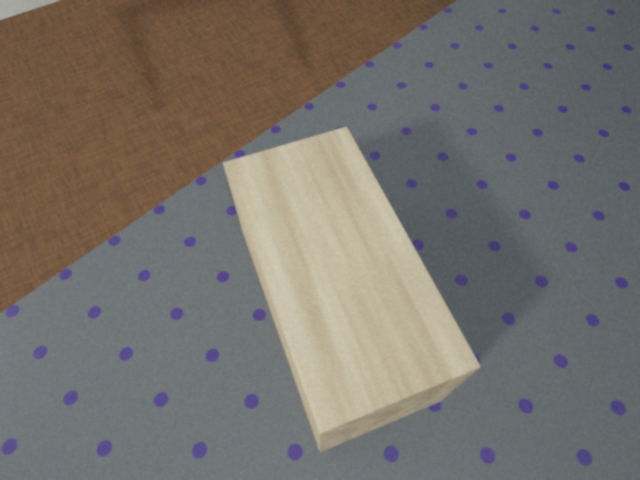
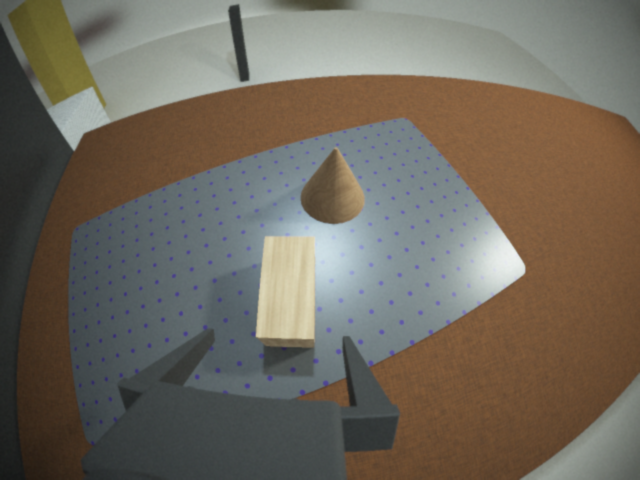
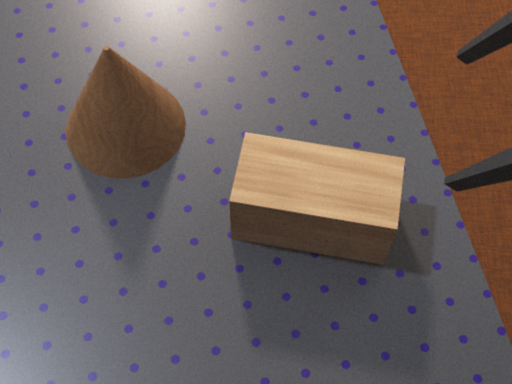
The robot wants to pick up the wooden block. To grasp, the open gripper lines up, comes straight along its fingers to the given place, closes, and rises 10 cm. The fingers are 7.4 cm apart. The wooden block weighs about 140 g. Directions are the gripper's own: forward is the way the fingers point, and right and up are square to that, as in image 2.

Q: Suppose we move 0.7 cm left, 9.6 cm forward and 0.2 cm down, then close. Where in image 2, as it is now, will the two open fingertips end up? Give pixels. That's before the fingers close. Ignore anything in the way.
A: (244, 294) and (327, 297)

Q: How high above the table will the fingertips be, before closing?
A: 4.3 cm

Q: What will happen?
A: It's held firmly, and lifts cleanly.

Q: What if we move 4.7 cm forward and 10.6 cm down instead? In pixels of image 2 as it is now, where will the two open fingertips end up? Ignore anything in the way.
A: (247, 420) and (332, 425)

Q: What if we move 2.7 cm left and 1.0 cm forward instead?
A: (182, 323) and (296, 333)

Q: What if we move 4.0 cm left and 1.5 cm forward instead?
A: (168, 319) and (275, 329)

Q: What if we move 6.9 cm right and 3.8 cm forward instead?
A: (331, 318) and (433, 316)
